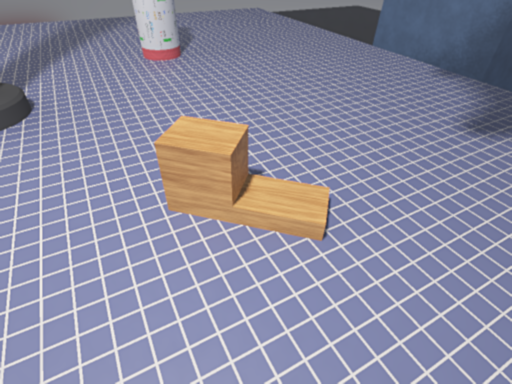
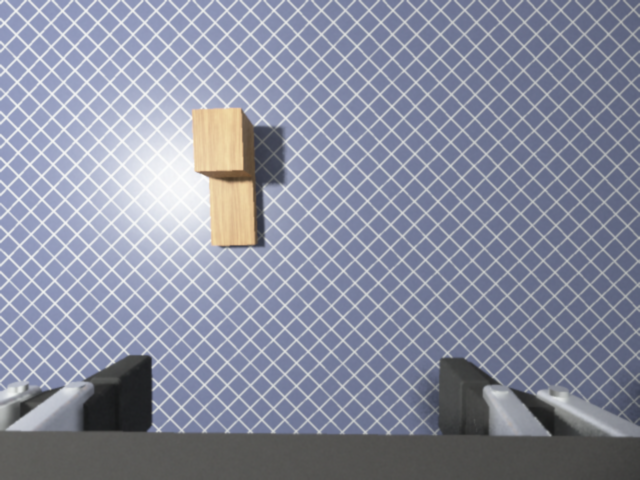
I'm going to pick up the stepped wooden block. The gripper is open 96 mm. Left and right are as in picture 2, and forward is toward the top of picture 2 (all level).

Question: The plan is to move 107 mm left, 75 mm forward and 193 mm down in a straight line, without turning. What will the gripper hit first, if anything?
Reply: Nothing
